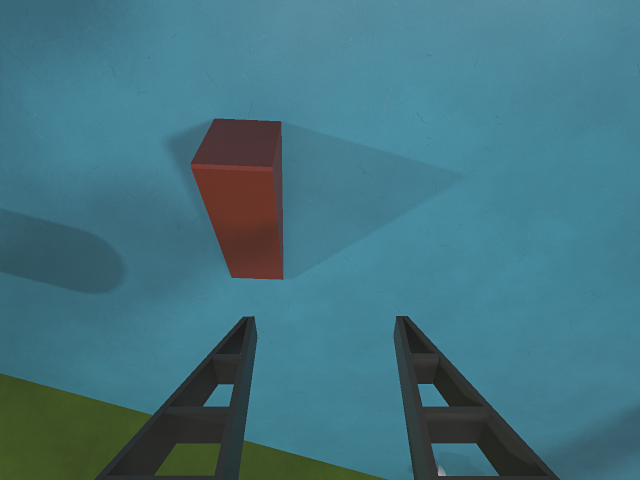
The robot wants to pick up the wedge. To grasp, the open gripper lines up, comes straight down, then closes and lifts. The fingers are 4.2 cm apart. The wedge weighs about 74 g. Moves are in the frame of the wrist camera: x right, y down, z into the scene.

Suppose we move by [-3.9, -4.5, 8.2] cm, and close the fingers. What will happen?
It's held firmly, and lifts cleanly.

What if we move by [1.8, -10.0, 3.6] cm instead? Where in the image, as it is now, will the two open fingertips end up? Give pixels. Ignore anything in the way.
[317, 50] and [425, 49]

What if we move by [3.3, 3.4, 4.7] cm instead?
[352, 384] and [453, 384]
